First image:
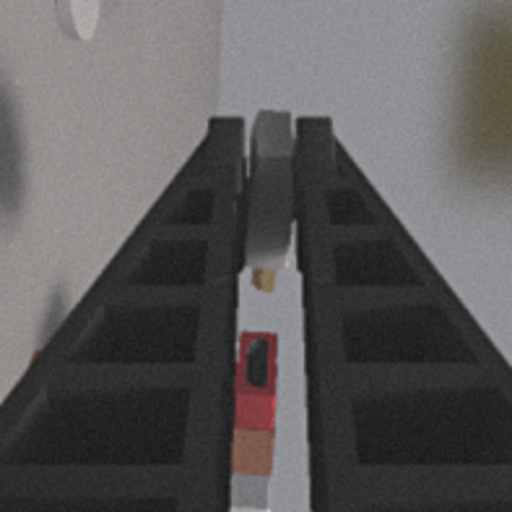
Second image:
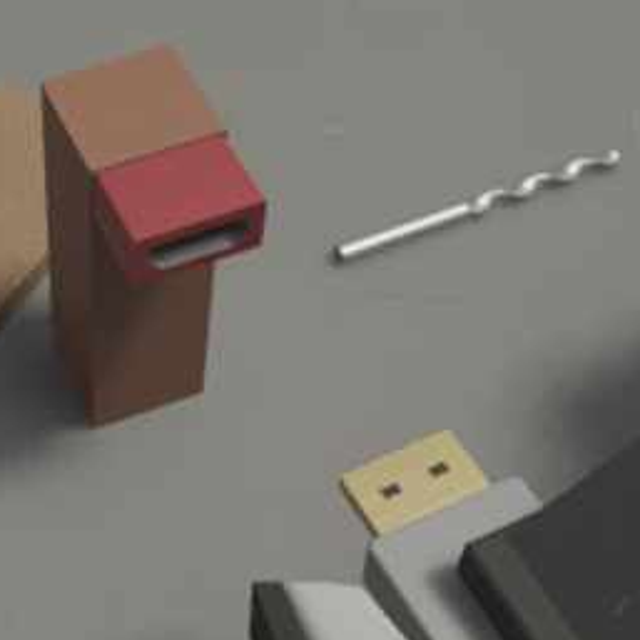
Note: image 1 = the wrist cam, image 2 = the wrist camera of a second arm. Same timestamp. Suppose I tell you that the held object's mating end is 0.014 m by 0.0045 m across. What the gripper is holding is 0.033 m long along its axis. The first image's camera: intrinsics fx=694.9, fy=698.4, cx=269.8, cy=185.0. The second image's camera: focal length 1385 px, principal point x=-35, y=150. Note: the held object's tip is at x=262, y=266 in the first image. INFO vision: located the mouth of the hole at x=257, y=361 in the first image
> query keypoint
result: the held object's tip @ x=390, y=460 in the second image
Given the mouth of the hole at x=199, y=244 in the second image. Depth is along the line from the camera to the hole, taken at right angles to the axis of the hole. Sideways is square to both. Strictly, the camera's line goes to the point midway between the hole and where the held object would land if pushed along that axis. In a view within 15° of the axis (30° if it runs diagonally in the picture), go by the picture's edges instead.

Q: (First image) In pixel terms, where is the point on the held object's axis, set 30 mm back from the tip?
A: x=273, y=146
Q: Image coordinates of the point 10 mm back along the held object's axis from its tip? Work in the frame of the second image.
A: x=443, y=532
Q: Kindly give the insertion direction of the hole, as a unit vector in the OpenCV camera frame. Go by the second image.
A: [-0.32, -0.68, 0.66]
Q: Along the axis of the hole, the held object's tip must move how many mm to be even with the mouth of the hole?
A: 37.1 mm
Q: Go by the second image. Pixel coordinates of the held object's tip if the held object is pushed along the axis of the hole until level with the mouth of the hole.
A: x=244, y=228
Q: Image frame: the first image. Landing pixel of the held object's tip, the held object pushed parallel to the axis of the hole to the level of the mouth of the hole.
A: x=256, y=384
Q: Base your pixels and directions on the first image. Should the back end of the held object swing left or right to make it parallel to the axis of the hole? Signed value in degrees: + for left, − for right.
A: 2
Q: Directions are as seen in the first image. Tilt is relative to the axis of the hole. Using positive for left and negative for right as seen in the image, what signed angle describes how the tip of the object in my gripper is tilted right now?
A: 2°
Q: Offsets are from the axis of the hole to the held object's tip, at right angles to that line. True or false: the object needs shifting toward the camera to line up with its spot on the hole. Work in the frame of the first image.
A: False
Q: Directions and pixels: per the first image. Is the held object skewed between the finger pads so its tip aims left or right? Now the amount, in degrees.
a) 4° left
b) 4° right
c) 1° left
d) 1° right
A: a
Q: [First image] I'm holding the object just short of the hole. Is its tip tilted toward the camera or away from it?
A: Away from the camera.
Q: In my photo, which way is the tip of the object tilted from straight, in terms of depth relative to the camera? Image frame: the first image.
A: Away from the camera
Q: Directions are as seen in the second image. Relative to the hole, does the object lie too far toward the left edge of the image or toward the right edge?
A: It lies too far toward the right edge.
